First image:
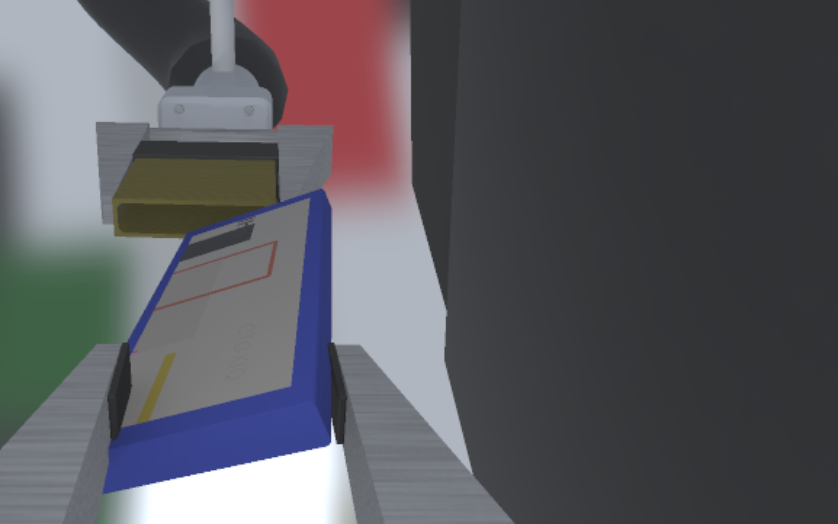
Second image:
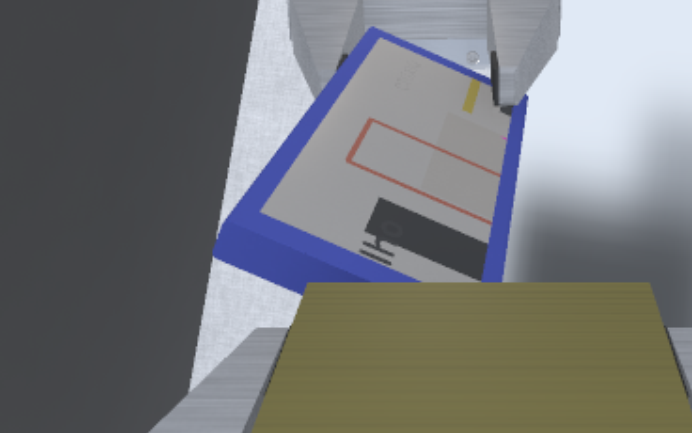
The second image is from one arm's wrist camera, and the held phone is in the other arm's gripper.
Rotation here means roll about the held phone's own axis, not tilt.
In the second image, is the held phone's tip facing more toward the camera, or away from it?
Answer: Toward

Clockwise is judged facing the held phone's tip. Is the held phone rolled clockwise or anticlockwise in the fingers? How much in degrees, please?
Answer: Clockwise, 23°
